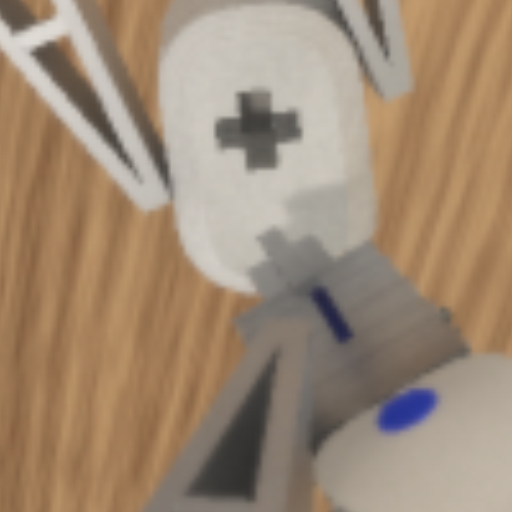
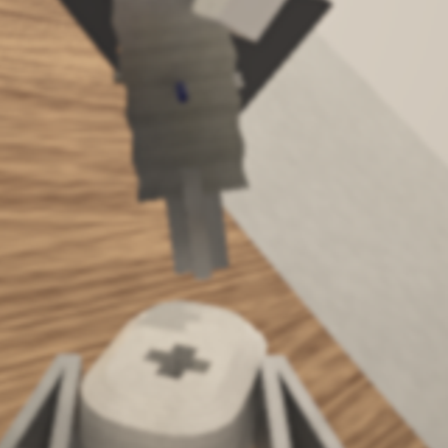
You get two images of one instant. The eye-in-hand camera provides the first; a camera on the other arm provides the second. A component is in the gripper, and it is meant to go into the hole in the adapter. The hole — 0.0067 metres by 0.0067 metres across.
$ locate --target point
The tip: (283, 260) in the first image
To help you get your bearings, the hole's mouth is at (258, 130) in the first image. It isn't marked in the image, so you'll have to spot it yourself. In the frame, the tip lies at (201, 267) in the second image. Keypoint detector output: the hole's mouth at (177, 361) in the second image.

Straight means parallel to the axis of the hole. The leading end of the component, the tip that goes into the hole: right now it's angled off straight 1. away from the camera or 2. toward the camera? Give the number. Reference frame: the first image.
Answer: 1
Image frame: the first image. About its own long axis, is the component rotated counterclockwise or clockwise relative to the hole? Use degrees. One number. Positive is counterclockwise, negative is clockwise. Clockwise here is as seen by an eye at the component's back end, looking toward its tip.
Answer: +21.0
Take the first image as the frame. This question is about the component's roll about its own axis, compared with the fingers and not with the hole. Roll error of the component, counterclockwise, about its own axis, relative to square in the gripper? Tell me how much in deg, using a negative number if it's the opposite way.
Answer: +29.1
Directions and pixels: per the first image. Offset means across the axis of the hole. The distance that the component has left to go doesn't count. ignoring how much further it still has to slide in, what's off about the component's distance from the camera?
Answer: it's too far
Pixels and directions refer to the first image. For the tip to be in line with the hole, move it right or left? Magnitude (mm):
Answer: 0.3 mm left
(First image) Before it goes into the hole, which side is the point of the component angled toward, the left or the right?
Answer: It's angled toward the left.
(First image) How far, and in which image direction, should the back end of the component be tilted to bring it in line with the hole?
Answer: 10.1° to the left
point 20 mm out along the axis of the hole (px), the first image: (272, 225)
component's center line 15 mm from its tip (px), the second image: (186, 139)
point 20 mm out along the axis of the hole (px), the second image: (193, 183)
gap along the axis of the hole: 7.0 mm
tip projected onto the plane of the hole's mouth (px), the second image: (196, 323)
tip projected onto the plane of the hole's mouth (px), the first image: (277, 226)
